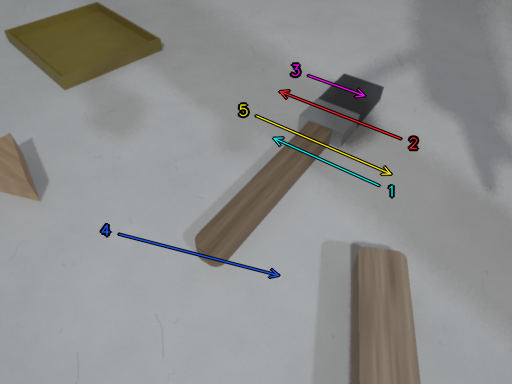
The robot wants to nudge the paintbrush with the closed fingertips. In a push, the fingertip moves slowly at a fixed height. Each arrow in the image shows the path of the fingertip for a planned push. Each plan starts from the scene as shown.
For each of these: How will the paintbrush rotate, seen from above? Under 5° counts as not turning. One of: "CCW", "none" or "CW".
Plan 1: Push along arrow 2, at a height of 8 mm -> CCW
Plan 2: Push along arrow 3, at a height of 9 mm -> CW
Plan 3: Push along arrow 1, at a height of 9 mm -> CW
